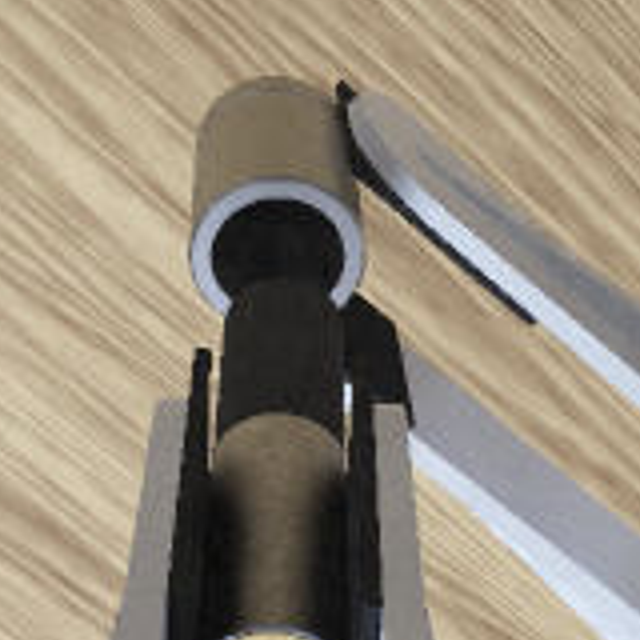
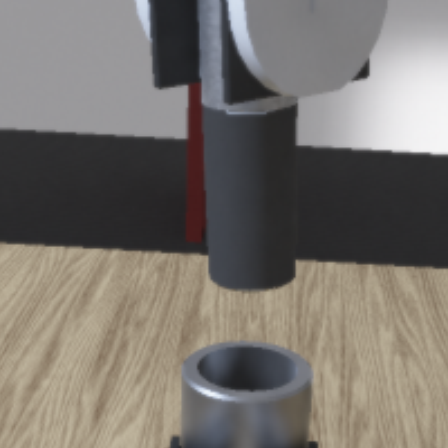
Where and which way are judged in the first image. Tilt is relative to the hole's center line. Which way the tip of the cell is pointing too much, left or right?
It points too much to the right.
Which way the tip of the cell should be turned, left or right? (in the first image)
It should be turned to the left.
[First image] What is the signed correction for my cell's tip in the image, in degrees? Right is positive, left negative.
-2°
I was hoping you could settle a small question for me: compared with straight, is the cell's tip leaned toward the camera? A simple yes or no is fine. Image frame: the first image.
Yes
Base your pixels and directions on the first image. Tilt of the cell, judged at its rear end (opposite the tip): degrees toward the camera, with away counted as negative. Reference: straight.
-2°
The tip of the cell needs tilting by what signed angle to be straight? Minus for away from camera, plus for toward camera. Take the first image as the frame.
-2°
